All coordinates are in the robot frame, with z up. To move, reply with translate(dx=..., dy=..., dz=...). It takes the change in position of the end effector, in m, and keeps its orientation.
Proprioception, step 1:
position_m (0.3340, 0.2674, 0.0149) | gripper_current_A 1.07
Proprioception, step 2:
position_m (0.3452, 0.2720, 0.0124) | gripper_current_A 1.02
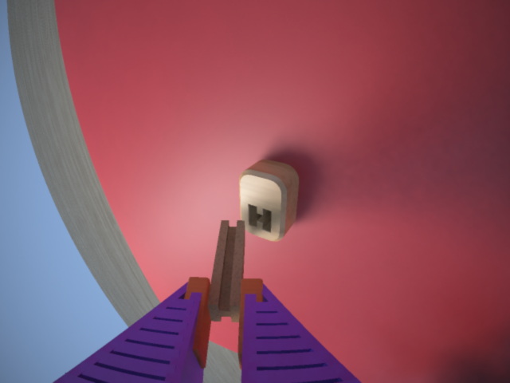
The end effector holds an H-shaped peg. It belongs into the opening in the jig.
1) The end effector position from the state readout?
(0.3452, 0.2720, 0.0124)

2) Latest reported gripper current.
1.02 A

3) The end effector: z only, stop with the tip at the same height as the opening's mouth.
translate(dx=0.0000, dy=0.0000, dz=-0.0047)

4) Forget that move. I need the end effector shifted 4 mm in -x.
translate(dx=-0.0040, dy=0.0000, dz=0.0000)
